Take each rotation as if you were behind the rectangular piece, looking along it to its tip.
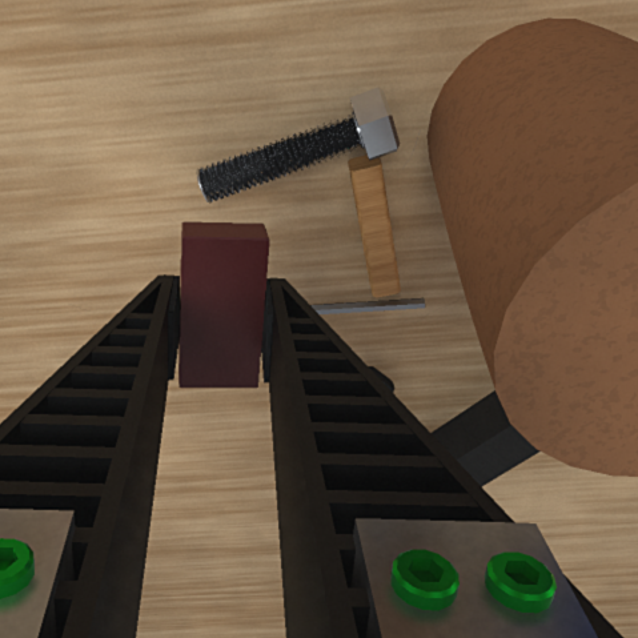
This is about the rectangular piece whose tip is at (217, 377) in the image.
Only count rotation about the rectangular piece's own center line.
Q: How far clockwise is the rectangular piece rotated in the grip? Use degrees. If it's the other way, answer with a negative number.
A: -5
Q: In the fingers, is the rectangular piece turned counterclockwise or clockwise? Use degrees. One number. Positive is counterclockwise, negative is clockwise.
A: 5
